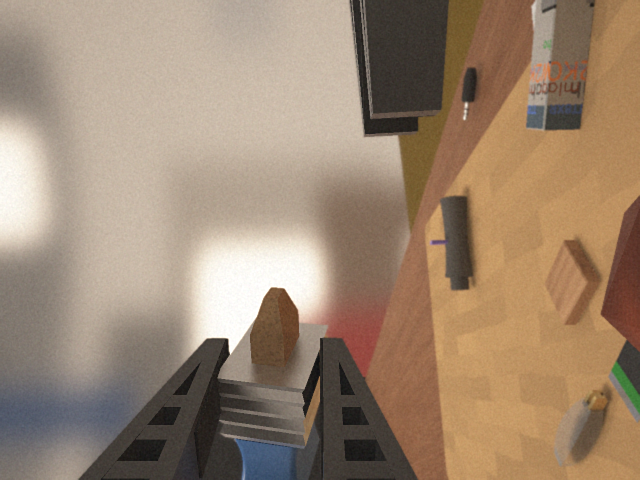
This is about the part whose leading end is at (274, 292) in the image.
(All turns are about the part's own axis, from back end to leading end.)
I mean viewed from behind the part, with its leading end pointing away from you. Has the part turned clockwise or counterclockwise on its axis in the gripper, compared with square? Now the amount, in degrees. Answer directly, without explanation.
Counterclockwise, 12 degrees

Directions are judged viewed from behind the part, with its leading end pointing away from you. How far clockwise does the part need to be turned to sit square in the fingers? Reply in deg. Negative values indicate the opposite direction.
12

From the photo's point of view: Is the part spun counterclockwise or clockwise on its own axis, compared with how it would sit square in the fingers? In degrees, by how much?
Clockwise, 12 degrees
